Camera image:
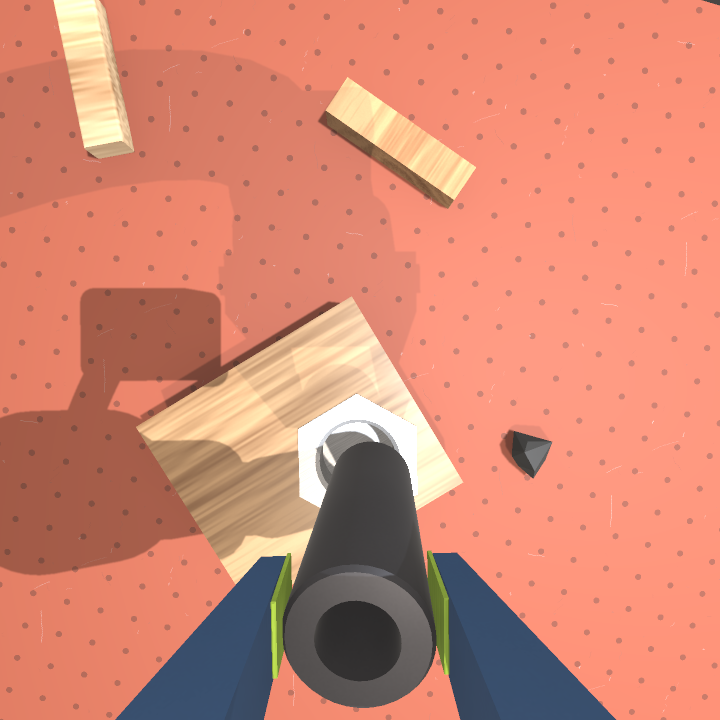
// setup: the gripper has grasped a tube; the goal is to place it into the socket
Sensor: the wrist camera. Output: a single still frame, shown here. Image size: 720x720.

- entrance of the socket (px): (358, 461)
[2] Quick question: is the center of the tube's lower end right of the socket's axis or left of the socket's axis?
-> right
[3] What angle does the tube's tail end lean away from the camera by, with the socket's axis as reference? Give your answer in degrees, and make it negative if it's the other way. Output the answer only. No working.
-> 4
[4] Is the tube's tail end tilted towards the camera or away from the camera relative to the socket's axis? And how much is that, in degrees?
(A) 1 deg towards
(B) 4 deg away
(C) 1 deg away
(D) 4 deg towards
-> B
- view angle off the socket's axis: 18 deg
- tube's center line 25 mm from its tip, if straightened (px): (373, 500)
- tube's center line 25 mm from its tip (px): (369, 504)
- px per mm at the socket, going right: 2.0
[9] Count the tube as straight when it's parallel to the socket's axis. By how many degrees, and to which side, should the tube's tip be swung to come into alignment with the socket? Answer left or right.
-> 5 degrees, left
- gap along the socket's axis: 4.7 mm
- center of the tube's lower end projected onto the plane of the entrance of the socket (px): (371, 475)
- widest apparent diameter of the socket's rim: 77 px
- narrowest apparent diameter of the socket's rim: 76 px
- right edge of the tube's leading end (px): (410, 477)
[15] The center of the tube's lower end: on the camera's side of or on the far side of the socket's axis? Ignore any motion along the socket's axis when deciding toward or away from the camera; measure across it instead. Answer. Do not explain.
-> far side
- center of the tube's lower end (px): (371, 479)
